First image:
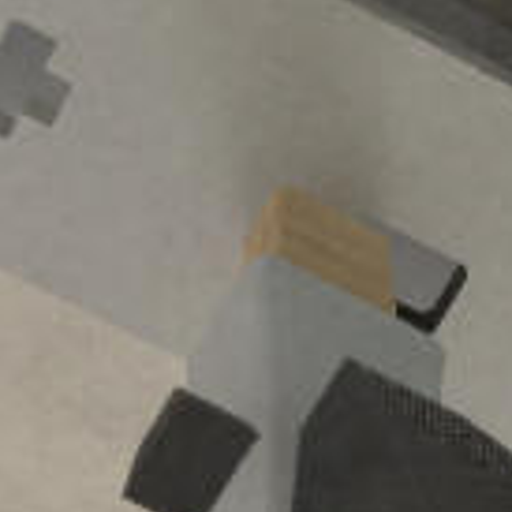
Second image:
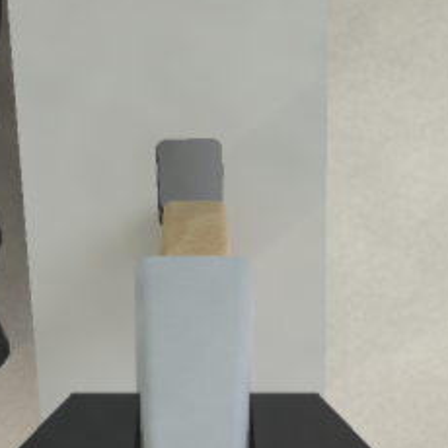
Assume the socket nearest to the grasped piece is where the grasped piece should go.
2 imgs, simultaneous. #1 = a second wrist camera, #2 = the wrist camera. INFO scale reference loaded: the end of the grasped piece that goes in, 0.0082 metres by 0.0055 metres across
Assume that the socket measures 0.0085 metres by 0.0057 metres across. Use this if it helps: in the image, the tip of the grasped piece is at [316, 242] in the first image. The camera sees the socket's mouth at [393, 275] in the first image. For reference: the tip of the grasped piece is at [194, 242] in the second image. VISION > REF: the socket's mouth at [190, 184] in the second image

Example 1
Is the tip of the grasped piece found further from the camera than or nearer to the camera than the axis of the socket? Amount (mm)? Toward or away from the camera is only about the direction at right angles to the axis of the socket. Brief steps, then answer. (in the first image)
The first image: leading end at [316, 242], socket at [393, 275]
The second image: leading end at [194, 242], socket at [190, 184]
Let g be the gap along the axis, d the offset away from the first image's camera, and s the offset to the right in the first image
s ≈ -5.0 mm
In the first image it looks -2.2 mm out along the axis: 0.4 g + 0.91 d + 0.05 s = -2.2
In the second image it looks 5.1 mm out along the axis: 0.4 g - 0.45 d - 0.8 s = 5.1
Solving: g = 0.2 mm, d = -2.2 mm
Answer: nearer, 2.2 mm

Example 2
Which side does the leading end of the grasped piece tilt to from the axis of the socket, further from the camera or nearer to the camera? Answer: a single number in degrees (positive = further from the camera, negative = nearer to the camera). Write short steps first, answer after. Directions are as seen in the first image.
If it were straight, the grasped piece would be seen about 23° from end-on
It's seen about 24° from end-on
Its back end leans 24 - 23 = 1° further from the camera, so its leading end points nearer to the camera
Answer: -1

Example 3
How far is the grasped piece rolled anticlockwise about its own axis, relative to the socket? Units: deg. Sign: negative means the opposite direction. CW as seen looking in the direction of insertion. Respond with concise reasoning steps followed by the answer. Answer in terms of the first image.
Across its leading end, its midline runs from [262, 214] to [369, 270]
Matched to the socket, that would run from [262, 215] to [370, 269]
So it's rolled about 2° clockwise
Answer: -2
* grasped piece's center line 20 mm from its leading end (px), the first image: [315, 400]
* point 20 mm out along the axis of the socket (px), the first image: [396, 430]
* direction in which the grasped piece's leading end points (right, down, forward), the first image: [0.00, -0.26, 0.96]
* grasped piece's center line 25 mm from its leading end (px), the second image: [194, 394]
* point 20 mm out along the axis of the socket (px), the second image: [187, 298]
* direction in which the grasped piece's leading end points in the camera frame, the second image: [0.00, -0.26, 0.96]
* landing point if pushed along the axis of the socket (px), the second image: [194, 240]
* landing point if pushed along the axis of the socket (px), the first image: [316, 240]
